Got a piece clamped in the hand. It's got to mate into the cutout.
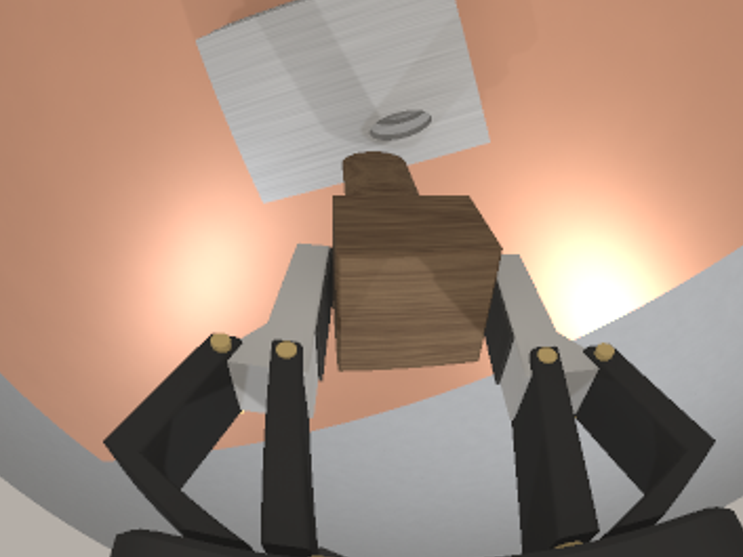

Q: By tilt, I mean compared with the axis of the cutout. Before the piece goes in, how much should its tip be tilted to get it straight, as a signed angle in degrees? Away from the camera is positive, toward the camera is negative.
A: -3°

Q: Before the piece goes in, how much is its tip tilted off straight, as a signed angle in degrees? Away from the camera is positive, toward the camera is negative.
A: +3°

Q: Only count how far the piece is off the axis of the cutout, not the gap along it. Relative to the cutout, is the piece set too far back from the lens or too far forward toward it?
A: Too far back from the lens, 16 mm.

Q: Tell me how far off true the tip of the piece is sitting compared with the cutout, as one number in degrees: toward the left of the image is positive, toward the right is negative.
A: 8°

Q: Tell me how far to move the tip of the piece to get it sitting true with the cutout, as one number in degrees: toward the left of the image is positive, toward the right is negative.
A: -8°

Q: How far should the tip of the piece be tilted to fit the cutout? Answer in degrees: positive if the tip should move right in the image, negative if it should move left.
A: +8°

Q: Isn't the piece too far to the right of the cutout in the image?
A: No

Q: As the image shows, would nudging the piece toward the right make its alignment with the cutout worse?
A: No

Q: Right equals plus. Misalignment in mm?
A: -12 mm

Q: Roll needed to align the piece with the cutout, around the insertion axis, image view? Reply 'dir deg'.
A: ccw 21

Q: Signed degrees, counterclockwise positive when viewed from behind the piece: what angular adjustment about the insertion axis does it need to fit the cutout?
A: +21

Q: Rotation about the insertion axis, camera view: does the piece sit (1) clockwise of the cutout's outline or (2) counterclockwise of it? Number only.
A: 1
